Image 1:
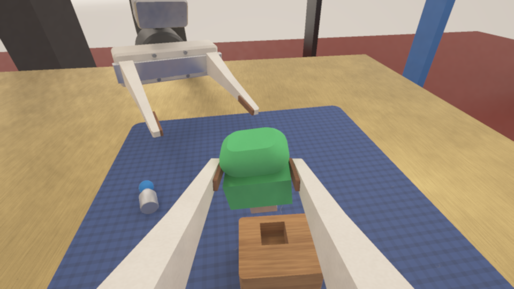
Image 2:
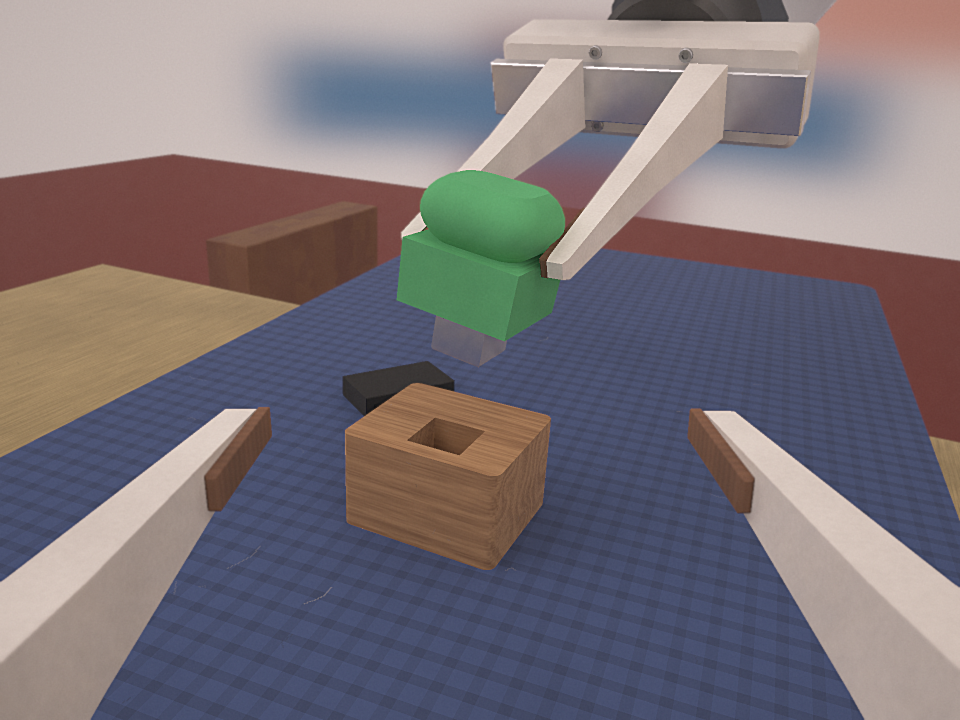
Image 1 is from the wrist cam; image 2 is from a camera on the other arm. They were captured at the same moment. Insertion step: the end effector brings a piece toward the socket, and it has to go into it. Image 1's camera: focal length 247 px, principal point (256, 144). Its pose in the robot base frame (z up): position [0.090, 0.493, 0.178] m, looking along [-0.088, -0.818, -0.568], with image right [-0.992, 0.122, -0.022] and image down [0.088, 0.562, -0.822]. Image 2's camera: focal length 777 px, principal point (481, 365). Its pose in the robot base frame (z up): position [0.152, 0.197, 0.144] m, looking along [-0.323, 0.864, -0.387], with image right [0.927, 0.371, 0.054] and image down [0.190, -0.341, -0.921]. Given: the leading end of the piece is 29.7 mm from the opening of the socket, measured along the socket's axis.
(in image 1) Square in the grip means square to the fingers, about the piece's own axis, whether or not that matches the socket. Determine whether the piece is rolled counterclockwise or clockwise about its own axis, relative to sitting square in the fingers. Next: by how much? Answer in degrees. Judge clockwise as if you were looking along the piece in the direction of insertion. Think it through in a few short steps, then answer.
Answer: Across its leading end, its midline runs from (252, 203) to (276, 201)
Square in the fingers, that would run from (252, 203) to (276, 201)
So it's rolled about 0°
Final answer: 0°
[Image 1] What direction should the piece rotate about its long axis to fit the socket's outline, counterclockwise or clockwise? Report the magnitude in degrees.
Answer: Counterclockwise, 4°
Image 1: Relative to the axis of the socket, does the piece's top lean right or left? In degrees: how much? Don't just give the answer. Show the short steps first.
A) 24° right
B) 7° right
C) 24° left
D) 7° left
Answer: Leading end at (264, 202)
30 mm back along its center line: (256, 165)
If it were straight, that would be at (263, 164)
The difference has a component of 6.8 px left
At about 1.82 px/mm, that's 6.8 / 1.82 = 3.7 mm
Its top leans asin(3.7 / 30) = 7° that way, so its leading end points right
Final answer: D
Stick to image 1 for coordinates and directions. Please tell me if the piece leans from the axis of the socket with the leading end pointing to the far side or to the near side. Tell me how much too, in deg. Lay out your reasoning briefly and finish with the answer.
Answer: Leading end at (264, 202)
30 mm back along its center line: (256, 165)
If it were straight, that would be at (263, 164)
The difference has a component of 0.7 px to the near side
At about 1.16 px/mm, that's 0.7 / 1.16 = 0.6 mm
Its top leans asin(0.6 / 30) = 1° that way, so its leading end points to the far side
Final answer: Far side, 1°
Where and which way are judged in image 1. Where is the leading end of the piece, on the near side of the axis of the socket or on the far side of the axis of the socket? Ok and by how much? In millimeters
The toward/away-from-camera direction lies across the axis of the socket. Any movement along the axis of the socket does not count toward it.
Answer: Far side, 0.3 mm
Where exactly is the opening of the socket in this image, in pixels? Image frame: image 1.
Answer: (273, 232)
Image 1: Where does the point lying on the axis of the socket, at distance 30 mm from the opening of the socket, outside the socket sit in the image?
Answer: (274, 202)
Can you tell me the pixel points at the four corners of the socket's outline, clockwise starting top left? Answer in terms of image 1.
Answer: (259, 223), (284, 221), (288, 243), (261, 245)
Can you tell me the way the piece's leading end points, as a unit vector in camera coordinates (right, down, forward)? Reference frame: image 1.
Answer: [0.15, 0.81, 0.57]
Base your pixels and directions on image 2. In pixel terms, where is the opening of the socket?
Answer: (446, 435)
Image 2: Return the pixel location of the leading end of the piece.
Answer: (468, 350)
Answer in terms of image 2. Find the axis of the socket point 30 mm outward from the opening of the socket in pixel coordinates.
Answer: (450, 343)
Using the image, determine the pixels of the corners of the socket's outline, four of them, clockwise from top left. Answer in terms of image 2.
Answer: (406, 440), (434, 417), (485, 431), (459, 455)
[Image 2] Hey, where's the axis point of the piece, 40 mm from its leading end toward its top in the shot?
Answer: (493, 214)
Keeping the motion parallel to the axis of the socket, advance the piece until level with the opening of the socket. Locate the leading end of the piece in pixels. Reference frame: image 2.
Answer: (463, 442)
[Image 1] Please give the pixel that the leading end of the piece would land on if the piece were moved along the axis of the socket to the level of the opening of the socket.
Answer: (264, 232)
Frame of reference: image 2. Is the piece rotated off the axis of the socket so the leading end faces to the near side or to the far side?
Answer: Far side
